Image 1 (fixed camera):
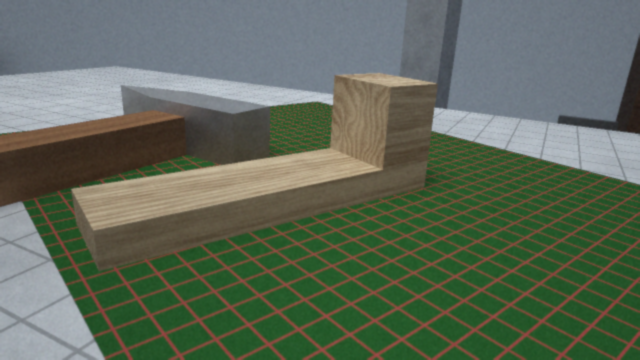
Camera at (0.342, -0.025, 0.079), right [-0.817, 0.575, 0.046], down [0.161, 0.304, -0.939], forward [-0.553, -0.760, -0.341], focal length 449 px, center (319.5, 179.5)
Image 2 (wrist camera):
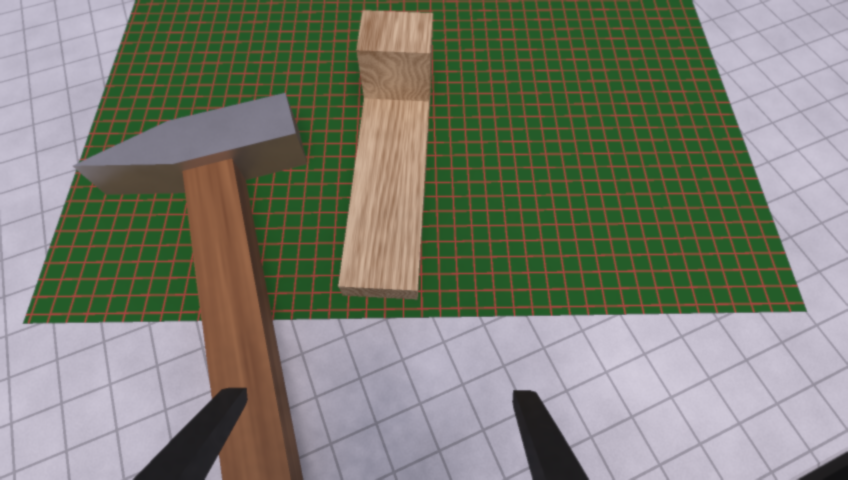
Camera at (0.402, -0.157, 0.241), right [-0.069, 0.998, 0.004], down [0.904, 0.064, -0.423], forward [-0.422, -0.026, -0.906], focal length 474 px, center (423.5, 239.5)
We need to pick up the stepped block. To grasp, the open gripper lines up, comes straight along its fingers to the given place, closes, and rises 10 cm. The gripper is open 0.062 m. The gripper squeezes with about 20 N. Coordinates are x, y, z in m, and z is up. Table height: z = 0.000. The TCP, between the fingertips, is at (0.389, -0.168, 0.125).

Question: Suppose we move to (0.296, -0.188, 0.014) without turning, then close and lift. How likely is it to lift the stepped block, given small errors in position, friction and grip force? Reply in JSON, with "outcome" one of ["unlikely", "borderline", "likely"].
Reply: {"outcome": "borderline"}

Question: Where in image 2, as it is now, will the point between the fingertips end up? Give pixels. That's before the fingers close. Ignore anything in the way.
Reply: (378, 235)

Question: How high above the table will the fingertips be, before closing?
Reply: 0.014 m

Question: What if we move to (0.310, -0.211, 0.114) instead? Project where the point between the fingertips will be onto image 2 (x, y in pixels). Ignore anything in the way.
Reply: (277, 137)

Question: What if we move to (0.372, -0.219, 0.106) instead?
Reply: (215, 329)
